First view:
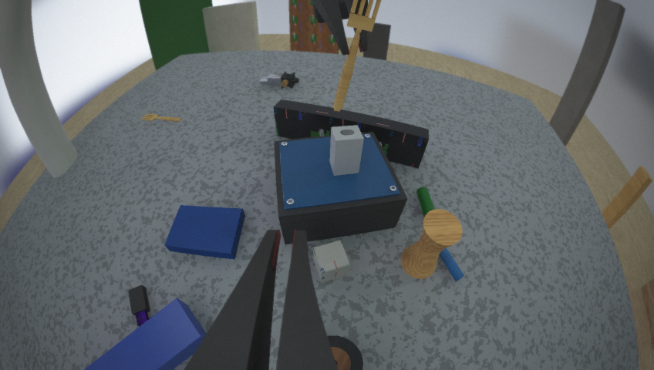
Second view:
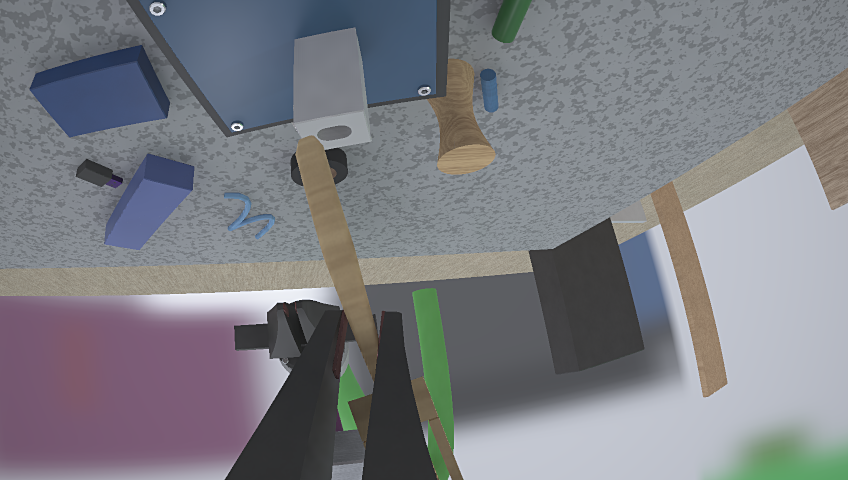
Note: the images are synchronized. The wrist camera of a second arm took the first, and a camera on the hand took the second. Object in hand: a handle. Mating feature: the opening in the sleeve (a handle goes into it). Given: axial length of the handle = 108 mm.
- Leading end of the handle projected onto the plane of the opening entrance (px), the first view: (336, 121)

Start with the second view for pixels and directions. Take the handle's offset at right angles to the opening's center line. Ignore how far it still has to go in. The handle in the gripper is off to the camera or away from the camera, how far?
To the camera, 15 mm.

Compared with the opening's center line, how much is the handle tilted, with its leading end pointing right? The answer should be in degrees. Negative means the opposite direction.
-11

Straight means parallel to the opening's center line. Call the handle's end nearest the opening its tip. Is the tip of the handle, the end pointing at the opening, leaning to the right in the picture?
No
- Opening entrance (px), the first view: (347, 132)
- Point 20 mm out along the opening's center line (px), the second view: (338, 187)
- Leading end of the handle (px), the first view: (336, 110)
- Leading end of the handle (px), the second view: (306, 139)
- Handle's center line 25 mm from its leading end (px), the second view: (328, 216)
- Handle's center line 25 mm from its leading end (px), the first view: (344, 83)
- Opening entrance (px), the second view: (334, 133)
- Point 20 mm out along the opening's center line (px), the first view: (349, 111)

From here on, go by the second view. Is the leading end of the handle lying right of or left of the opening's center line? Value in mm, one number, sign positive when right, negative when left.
-9

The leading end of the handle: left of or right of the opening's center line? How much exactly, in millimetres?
9 mm left
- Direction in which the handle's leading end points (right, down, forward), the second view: [-0.35, -0.89, 0.29]
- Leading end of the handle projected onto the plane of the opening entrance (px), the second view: (305, 107)

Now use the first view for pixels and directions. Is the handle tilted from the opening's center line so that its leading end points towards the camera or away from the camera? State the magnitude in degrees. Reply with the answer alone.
3° towards

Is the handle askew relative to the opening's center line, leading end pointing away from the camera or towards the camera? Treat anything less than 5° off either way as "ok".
ok
